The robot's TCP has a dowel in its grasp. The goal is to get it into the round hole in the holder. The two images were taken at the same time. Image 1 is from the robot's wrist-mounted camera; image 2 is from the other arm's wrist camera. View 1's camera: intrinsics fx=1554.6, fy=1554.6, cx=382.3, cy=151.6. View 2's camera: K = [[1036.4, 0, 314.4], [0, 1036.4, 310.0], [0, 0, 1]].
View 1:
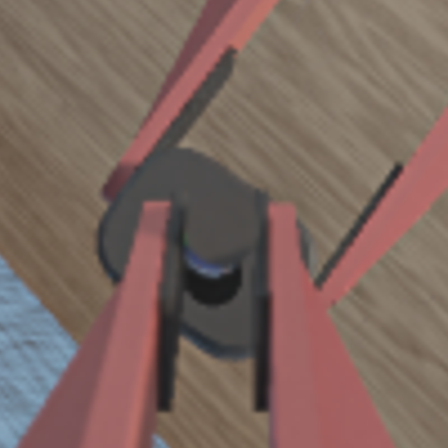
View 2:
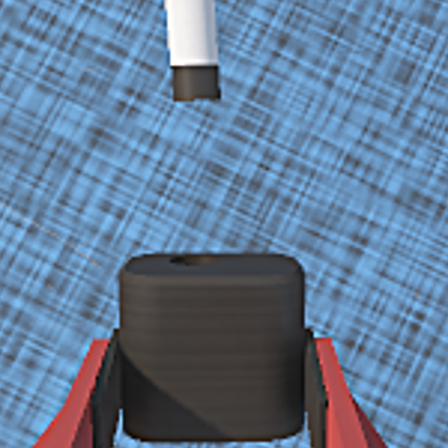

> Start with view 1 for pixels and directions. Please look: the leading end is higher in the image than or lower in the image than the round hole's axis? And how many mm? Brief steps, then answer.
Leading end at [212, 246], round hole at [213, 277]
Gap along the axis ≈ 30.1 mm
Pushed straight in, it lands at [213, 266]
Its miss has a component of 10.3 px toward the top of the picture
Scale that way ≈ 6.11 px/mm
Offset = 10.3 / 6.11 = 1.7 mm
Answer: higher, 1.7 mm
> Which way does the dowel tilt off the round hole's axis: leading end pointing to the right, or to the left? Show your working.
Leading end at [212, 246]
30 mm back along its center line: [218, 235]
If it were straight, that would be at [212, 219]
The difference has a component of 7.0 px to the right
At about 8.01 px/mm, that's 7.0 / 8.01 = 0.9 mm
Its back end leans asin(0.9 / 30) = 2° that way, so its leading end points to the left
Answer: left
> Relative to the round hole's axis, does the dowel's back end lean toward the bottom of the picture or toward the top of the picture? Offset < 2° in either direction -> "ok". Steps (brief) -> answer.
Leading end at [212, 246]
30 mm back along its center line: [218, 235]
If it were straight, that would be at [212, 219]
The difference has a component of 15.6 px toward the bottom of the picture
At about 7.92 px/mm, that's 15.6 / 7.92 = 2.0 mm
Its back end leans asin(2.0 / 30) = 4° that way, so its leading end points toward the top of the picture
Answer: down
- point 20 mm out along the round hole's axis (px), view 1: [213, 264]
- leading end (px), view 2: [197, 100]
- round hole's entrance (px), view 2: [194, 260]
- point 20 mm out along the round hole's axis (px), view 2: [193, 155]
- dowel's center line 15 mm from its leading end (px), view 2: [191, 15]
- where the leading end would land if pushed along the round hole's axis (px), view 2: [199, 261]
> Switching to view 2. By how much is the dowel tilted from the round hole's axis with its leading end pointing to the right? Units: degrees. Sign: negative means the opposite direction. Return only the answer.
3
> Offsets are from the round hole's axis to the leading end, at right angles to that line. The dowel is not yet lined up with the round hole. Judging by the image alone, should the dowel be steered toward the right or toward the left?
Toward the left
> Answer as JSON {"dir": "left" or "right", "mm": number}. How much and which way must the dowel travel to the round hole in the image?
{"dir": "left", "mm": 0.9}
